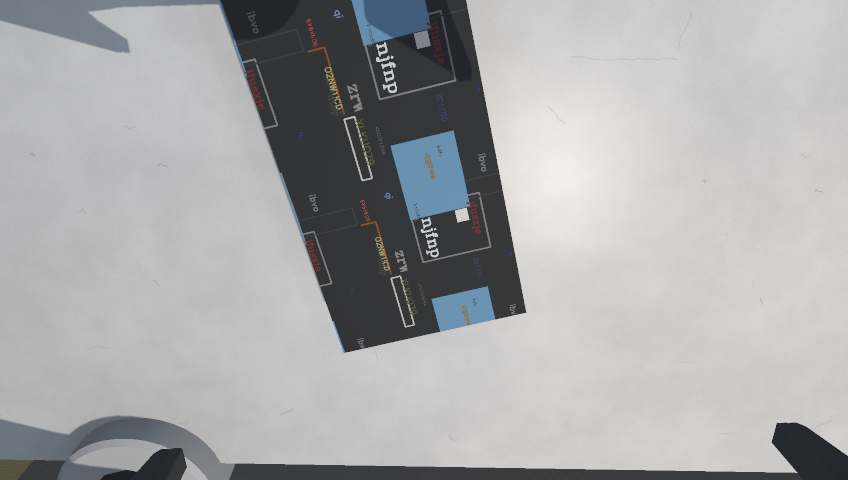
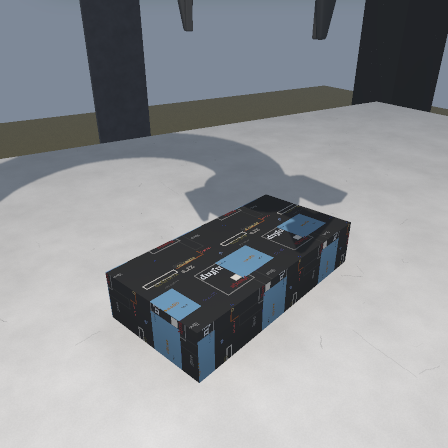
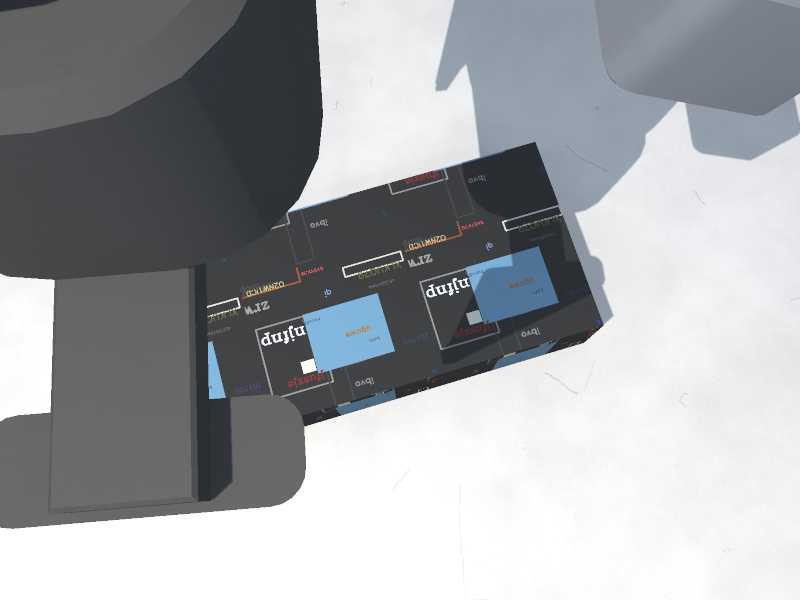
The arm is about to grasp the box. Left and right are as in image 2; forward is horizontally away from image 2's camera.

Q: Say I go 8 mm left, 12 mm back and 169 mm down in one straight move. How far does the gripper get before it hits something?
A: About 146 mm
